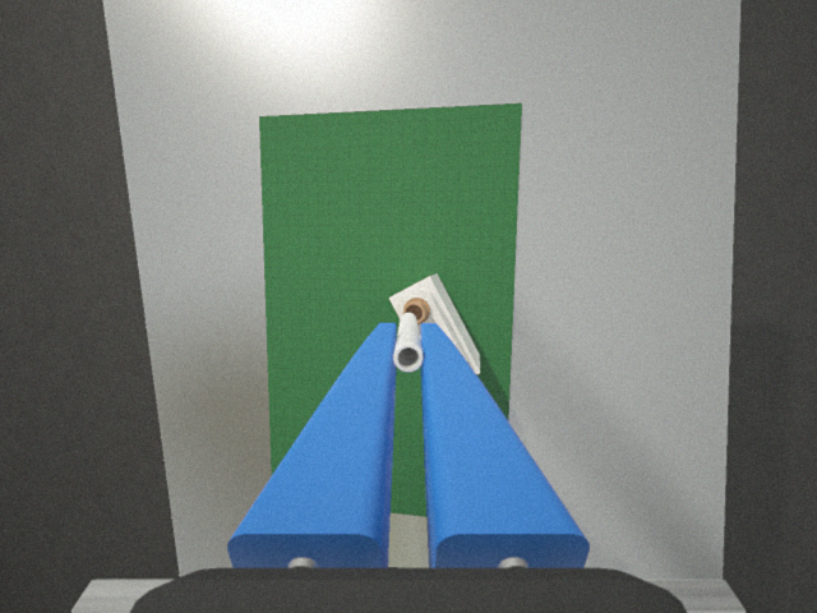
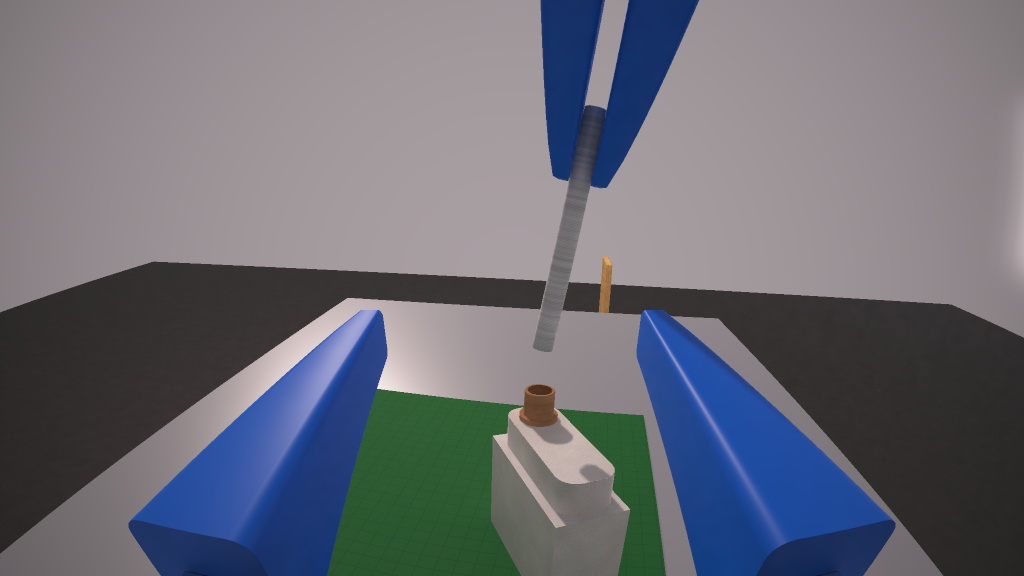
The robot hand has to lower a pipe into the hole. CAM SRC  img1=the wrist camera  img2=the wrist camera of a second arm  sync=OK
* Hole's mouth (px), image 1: (413, 313)
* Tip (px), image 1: (408, 320)
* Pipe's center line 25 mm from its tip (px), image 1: (408, 325)
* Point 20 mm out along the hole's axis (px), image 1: (408, 317)
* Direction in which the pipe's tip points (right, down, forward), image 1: [0.00, -0.08, 1.00]
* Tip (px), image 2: (542, 348)
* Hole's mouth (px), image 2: (540, 389)
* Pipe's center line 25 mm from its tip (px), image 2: (554, 296)
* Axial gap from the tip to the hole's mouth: 22.0 mm
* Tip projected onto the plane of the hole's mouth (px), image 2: (539, 391)
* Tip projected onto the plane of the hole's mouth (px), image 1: (413, 315)

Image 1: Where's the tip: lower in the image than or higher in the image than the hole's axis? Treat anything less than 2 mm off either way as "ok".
ok

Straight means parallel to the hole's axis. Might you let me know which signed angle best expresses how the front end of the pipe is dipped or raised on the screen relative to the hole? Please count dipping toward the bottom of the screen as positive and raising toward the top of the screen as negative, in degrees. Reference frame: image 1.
+3°
